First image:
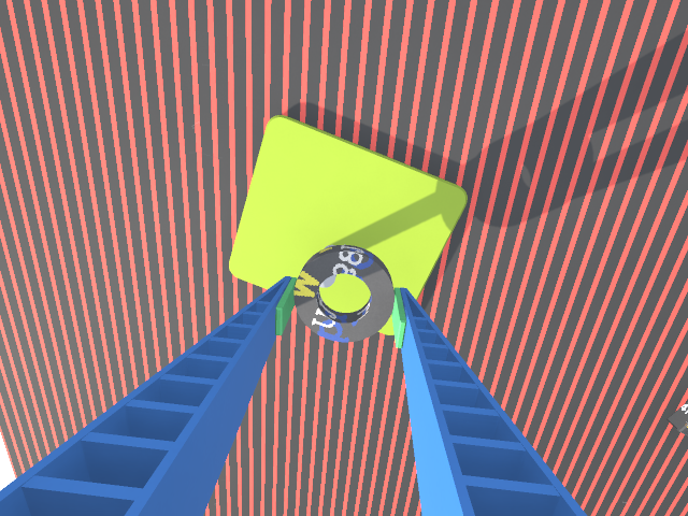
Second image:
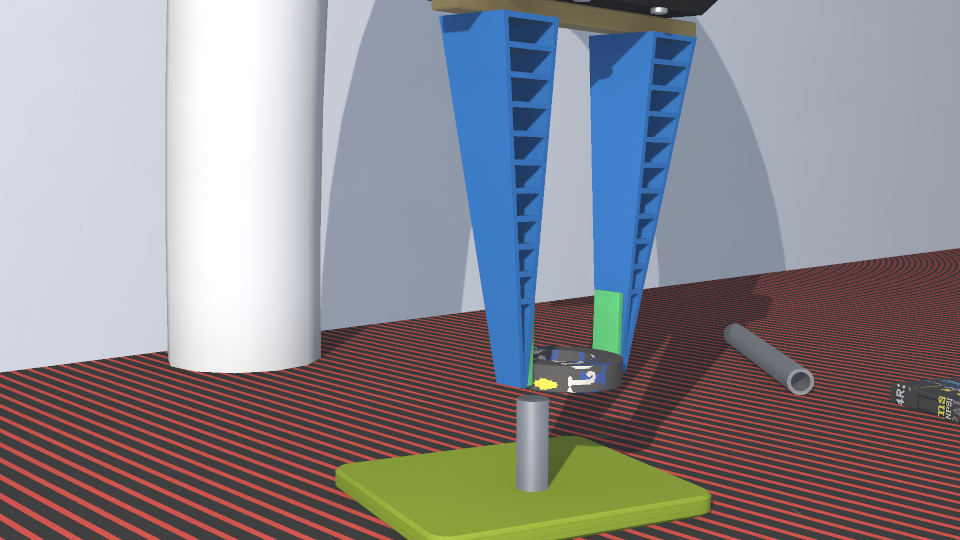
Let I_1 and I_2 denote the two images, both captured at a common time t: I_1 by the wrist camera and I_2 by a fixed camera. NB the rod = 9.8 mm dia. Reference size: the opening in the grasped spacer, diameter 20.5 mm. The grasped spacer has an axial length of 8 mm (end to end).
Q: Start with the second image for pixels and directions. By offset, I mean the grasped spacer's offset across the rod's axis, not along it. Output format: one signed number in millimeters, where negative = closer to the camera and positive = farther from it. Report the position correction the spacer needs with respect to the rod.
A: -5

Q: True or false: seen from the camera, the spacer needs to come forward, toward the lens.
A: True

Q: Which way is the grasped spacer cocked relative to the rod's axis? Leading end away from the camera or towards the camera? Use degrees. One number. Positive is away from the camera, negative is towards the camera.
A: -1.1

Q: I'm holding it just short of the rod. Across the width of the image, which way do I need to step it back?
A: To the left.

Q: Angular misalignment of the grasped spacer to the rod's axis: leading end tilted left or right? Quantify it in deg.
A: left, 1.3°

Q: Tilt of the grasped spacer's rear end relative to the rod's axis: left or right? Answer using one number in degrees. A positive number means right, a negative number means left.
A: 1.3
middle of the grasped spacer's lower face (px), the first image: [345, 289]
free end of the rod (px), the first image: [323, 276]
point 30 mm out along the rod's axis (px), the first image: [309, 313]
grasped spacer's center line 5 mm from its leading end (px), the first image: [344, 295]
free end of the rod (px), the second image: [532, 398]
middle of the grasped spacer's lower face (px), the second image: [560, 381]
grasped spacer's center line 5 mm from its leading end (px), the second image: [561, 365]
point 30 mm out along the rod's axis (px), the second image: [533, 300]
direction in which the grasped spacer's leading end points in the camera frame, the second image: [-0.03, 1.00, 0.09]
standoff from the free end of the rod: 4 mm
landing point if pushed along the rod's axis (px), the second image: [560, 395]
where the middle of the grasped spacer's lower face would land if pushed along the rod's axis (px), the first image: [346, 285]
